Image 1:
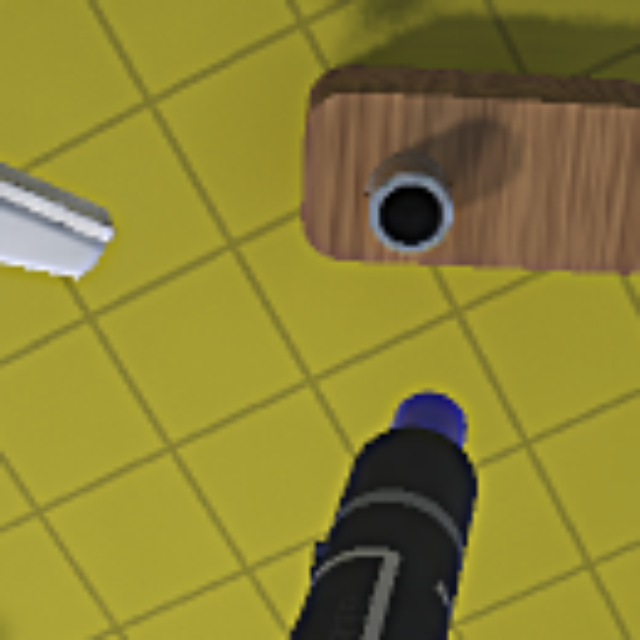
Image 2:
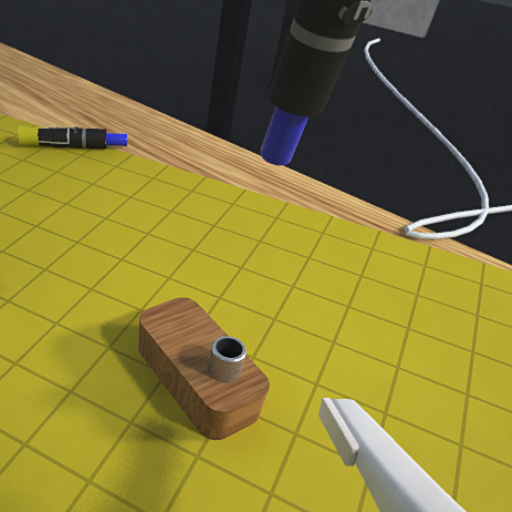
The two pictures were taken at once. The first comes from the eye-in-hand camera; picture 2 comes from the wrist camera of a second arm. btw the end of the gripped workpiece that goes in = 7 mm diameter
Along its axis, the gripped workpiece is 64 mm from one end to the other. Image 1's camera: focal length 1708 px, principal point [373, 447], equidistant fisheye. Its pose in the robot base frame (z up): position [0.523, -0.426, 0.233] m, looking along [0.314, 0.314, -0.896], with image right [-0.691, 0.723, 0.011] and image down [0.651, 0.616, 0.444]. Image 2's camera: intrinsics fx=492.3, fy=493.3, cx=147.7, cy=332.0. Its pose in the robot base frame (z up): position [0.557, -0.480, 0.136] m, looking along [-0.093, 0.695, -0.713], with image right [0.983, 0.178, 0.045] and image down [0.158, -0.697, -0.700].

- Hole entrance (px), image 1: [410, 214]
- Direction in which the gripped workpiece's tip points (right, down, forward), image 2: [-0.13, 0.59, 0.79]
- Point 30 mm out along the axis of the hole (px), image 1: [419, 300]
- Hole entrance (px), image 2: [229, 347]
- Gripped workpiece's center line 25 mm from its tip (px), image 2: [321, 34]
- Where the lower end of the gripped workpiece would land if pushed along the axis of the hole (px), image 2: [229, 347]
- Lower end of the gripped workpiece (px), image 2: [275, 156]
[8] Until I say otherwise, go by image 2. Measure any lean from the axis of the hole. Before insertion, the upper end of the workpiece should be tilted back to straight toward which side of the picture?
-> Left
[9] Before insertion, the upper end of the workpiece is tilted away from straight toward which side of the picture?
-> Right
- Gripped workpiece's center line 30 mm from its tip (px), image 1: [385, 584]
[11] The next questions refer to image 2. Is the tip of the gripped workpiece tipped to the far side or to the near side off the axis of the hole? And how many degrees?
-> Far side, 6 degrees
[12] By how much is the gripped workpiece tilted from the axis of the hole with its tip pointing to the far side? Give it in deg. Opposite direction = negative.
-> 6
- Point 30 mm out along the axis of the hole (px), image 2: [247, 271]
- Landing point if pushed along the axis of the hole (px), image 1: [410, 214]
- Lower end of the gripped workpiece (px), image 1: [430, 423]
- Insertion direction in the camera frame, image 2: [-0.04, 0.70, 0.71]
